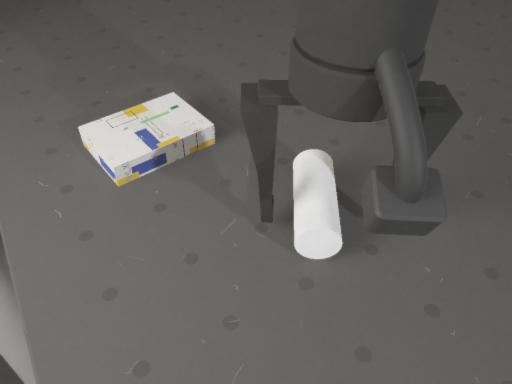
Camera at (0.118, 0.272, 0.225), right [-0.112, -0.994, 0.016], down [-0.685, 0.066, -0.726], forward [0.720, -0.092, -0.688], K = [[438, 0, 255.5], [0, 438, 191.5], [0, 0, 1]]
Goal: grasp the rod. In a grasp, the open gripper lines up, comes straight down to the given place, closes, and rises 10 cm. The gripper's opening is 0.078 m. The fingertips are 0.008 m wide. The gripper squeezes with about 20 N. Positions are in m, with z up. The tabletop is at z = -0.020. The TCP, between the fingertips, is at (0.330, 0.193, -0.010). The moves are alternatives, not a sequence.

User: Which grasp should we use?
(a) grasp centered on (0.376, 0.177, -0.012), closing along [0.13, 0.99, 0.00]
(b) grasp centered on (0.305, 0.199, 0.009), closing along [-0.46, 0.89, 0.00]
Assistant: (a)

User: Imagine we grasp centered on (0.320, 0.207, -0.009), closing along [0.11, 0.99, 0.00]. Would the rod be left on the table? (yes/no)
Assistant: no

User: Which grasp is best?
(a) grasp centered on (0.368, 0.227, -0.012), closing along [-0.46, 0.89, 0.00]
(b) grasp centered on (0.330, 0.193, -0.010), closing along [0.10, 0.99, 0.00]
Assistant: (b)

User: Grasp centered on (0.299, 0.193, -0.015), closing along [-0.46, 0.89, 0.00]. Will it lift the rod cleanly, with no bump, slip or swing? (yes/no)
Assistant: no

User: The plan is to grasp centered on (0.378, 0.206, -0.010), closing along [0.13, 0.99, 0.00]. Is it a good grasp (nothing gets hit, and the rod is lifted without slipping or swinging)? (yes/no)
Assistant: yes

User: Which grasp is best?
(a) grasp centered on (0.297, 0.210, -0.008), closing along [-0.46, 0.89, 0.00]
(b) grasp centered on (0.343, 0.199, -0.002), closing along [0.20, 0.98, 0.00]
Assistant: (b)

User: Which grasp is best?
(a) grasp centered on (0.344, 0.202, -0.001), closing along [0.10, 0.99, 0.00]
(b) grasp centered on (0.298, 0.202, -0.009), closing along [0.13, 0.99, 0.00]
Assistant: (a)
